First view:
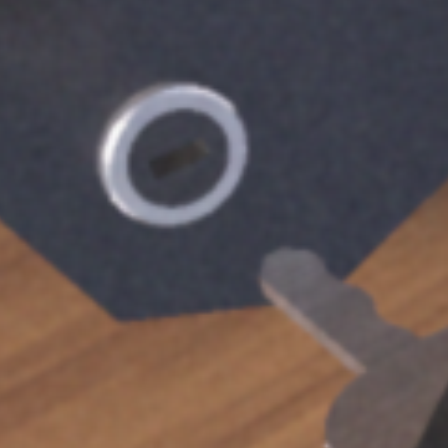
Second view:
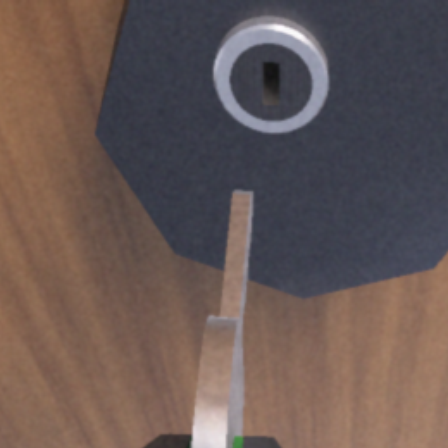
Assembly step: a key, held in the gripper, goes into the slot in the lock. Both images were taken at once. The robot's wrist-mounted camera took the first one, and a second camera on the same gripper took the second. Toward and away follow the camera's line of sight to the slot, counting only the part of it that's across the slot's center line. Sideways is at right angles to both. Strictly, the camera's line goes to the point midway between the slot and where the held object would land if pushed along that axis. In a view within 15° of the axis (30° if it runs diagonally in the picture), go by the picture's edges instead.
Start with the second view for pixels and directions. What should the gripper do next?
Tilt the key's back end 3.1 degrees closer to the camera, pivoting on its leading end. Move the key 2.8 mm right. Then guide it straight in.
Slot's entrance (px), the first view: [179, 158]
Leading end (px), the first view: [276, 261]
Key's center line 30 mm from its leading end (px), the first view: [423, 383]
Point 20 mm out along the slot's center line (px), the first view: [250, 225]
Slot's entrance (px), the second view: [271, 84]
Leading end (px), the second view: [243, 196]
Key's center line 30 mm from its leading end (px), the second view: [226, 377]
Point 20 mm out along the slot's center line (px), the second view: [265, 174]
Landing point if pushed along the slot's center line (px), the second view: [252, 84]
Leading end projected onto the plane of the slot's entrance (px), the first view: [188, 177]
